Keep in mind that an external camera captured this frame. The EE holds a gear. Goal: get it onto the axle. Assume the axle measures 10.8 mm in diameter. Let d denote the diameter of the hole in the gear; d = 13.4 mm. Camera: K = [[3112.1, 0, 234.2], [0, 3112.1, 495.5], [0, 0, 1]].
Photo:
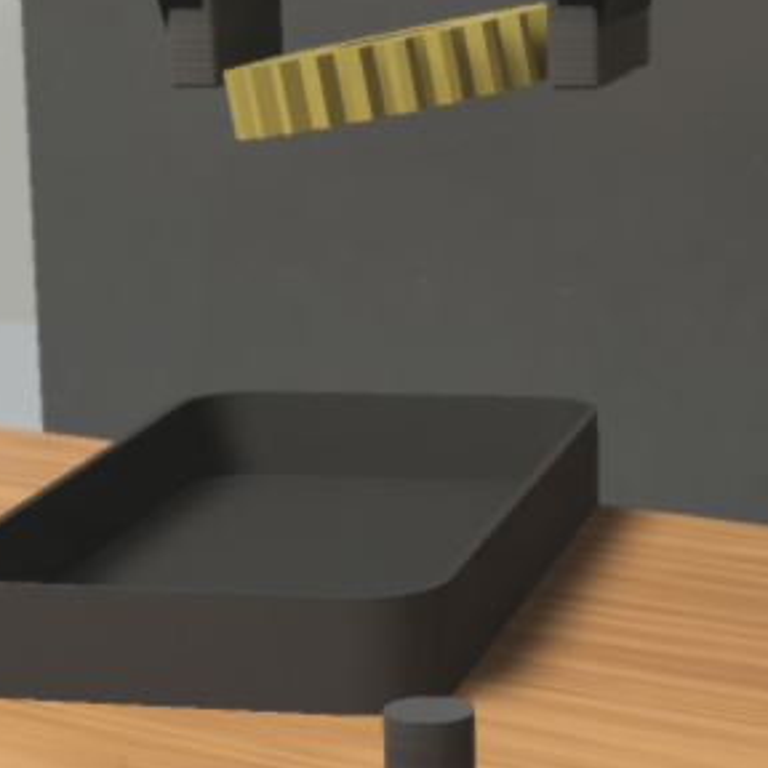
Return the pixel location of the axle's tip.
(428, 709)

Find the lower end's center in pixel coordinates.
(409, 103)

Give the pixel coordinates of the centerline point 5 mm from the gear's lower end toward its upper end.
(400, 58)

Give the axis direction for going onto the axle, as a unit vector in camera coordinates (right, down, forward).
[0.04, 0.97, 0.22]

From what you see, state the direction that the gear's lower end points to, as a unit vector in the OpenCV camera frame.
[0.20, 0.97, 0.16]

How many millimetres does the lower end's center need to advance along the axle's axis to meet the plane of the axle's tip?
71 mm

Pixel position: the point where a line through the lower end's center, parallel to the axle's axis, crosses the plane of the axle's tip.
(423, 713)

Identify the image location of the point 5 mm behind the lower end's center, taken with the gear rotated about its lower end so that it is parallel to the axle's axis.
(408, 58)

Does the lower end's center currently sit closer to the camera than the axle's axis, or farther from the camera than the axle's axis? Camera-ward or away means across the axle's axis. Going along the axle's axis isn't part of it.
Closer

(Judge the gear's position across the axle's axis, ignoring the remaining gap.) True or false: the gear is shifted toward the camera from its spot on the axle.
True

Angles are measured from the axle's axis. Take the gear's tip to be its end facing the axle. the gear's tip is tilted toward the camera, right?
yes
